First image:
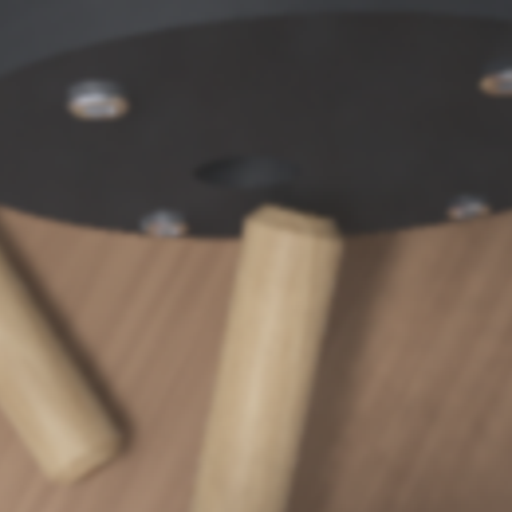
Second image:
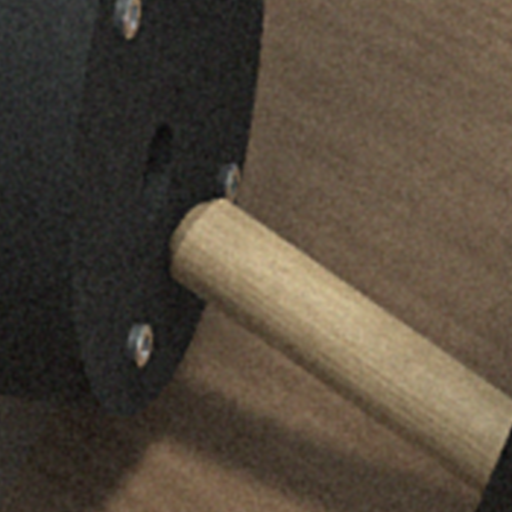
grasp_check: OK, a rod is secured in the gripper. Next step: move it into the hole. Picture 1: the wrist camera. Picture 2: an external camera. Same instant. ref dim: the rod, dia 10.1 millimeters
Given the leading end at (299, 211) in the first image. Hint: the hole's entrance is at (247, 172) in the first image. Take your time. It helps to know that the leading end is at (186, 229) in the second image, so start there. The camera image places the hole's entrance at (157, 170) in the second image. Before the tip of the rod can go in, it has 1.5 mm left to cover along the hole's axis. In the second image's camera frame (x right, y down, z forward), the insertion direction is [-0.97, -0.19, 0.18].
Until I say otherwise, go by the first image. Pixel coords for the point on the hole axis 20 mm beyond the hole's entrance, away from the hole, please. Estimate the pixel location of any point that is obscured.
(259, 382)
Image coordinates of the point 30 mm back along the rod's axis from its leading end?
(241, 488)
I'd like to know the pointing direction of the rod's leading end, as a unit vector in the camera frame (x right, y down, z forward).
[0.21, -0.94, -0.28]
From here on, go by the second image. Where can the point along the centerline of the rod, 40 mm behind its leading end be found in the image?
(487, 441)
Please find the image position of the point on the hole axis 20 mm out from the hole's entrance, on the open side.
(341, 201)
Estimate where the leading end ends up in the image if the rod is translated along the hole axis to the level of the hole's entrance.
(173, 227)
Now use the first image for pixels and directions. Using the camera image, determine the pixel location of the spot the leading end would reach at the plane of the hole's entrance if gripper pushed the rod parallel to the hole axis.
(298, 197)
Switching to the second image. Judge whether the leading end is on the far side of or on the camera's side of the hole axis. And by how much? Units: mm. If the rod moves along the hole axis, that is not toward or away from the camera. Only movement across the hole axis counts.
far side, 9.4 mm
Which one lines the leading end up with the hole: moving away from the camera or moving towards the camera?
towards
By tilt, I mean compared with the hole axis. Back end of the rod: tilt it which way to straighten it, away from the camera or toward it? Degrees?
Away from the camera, 2°
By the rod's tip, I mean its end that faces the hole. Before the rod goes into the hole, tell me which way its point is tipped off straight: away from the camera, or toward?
Away
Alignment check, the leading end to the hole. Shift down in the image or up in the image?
up
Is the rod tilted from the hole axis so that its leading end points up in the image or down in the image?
up
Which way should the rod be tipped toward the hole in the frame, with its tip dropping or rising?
dropping
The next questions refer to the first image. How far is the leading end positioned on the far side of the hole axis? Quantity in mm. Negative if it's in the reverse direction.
+9.8
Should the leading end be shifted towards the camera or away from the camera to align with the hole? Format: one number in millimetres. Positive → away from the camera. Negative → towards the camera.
-9.8
